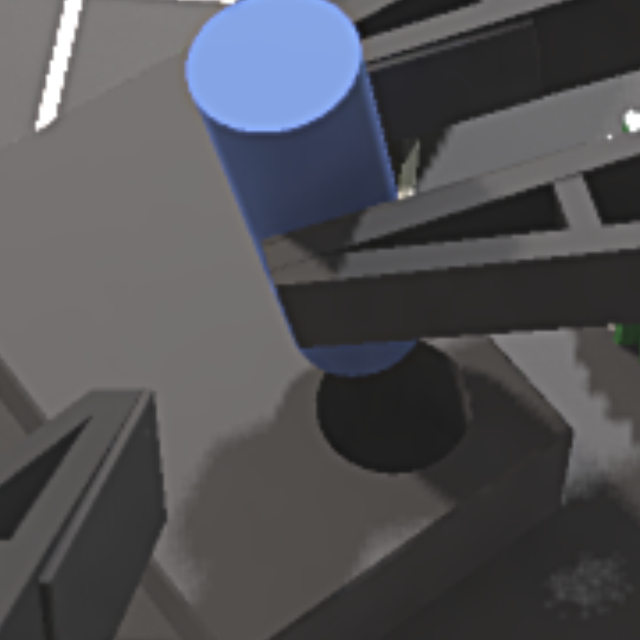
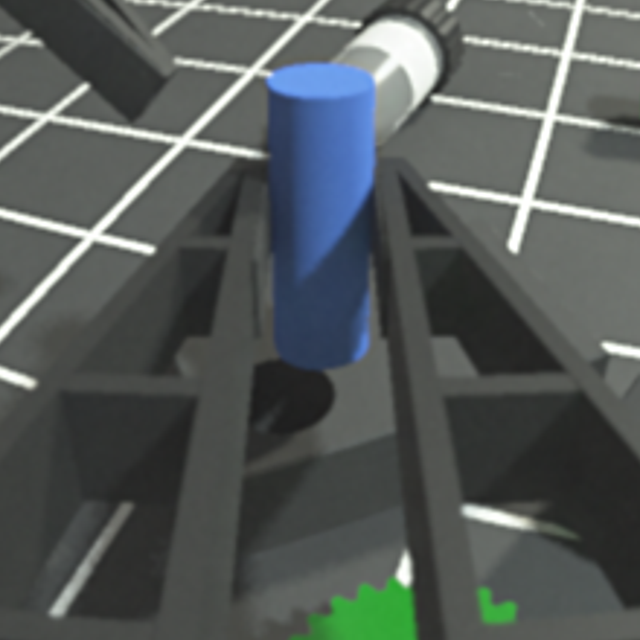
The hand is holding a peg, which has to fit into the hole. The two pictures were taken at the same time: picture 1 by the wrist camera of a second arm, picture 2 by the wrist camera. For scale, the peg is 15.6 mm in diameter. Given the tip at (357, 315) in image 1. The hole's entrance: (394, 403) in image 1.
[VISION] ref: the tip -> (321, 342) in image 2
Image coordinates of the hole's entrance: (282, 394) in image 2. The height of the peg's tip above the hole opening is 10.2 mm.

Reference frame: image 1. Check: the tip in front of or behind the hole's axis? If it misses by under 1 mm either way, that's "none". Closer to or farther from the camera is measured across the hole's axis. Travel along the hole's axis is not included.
behind
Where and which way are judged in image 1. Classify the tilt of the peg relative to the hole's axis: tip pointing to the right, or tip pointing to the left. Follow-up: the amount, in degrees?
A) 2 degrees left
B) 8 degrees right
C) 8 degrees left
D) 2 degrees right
B
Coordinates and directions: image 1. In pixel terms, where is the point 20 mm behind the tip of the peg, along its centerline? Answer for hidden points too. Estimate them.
(325, 218)
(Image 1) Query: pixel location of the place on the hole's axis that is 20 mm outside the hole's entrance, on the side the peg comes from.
(392, 315)
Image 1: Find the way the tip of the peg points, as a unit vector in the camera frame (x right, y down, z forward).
[0.07, 0.45, 0.89]
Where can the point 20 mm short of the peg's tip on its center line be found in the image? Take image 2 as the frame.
(321, 236)
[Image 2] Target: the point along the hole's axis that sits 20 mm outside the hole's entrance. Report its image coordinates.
(277, 307)
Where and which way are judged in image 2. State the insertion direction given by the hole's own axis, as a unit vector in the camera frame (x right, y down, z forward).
[0.02, 0.85, 0.52]
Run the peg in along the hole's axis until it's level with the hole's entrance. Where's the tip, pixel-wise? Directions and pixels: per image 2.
(321, 384)
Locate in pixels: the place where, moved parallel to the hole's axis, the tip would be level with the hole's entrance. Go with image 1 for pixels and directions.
(360, 359)
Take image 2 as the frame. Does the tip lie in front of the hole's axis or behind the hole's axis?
behind
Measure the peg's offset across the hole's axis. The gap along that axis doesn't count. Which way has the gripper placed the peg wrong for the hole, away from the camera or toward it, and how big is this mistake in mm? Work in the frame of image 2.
Away from the camera, 2.0 mm.
